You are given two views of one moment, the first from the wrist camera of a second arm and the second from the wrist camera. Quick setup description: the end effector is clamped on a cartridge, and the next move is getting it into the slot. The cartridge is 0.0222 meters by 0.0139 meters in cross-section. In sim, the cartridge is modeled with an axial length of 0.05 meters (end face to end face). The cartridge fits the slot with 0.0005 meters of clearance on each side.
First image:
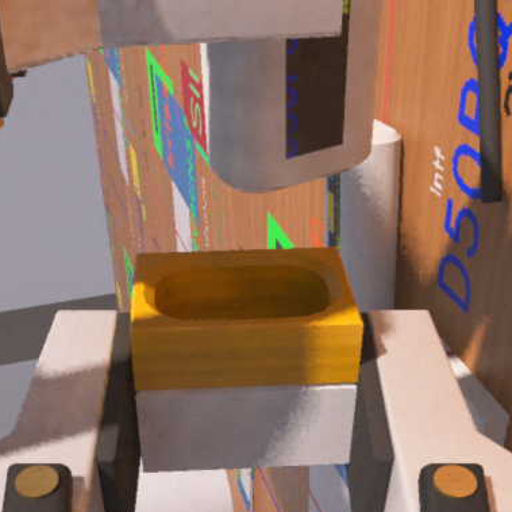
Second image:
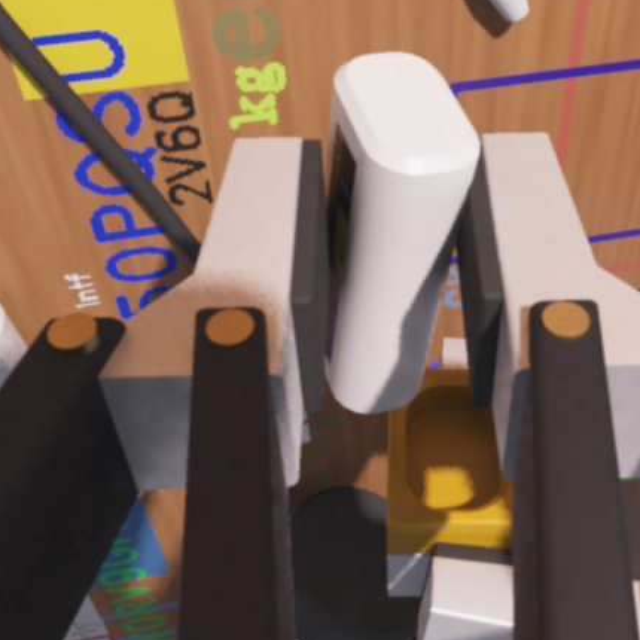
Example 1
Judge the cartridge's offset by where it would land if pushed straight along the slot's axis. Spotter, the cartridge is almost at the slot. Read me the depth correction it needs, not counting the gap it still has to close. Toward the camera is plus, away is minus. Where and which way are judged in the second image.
+7.6 mm

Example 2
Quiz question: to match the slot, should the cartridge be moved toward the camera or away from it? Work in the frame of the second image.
Toward it

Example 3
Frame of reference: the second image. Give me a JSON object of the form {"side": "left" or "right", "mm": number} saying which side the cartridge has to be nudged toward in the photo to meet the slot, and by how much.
{"side": "right", "mm": 14.2}

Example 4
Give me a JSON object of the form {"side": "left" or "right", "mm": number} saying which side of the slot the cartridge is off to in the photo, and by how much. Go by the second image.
{"side": "left", "mm": 14.2}

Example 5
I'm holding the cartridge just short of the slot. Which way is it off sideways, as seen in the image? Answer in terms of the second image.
Left.

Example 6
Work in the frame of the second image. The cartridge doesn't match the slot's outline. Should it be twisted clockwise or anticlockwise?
clockwise

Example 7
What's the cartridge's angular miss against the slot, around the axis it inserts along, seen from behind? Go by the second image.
20 degrees counterclockwise

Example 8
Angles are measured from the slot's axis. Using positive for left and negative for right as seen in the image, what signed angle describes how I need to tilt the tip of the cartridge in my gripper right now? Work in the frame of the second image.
-8°

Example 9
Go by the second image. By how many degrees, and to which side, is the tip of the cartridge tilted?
8° to the left

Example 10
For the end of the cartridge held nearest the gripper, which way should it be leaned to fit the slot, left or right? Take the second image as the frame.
left

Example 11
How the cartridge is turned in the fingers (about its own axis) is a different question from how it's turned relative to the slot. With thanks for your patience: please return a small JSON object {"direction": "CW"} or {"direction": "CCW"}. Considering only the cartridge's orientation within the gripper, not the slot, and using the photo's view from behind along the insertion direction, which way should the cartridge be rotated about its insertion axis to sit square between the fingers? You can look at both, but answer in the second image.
{"direction": "CW"}

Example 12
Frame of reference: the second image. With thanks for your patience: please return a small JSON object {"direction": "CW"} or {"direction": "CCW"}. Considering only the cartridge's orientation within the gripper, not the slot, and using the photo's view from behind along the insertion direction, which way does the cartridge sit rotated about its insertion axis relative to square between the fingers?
{"direction": "CCW"}

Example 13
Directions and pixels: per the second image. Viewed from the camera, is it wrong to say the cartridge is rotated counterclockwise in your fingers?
No

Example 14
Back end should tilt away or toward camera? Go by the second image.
away

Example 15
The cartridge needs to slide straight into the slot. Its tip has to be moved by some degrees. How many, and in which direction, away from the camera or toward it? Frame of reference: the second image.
2 degrees, toward the camera.
